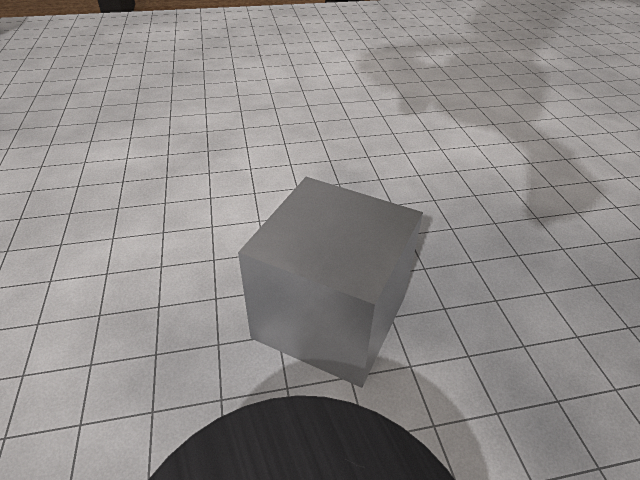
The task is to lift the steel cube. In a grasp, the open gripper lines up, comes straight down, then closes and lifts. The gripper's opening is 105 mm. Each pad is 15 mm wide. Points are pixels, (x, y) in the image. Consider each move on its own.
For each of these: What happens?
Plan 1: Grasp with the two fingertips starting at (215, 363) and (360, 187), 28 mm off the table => It's held firmly, and lifts cleanly.
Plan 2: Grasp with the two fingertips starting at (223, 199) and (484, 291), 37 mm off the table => It's held firmly, and lifts cleanly.
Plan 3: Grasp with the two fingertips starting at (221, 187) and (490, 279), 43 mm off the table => It's held firmly, and lifts cleanly.
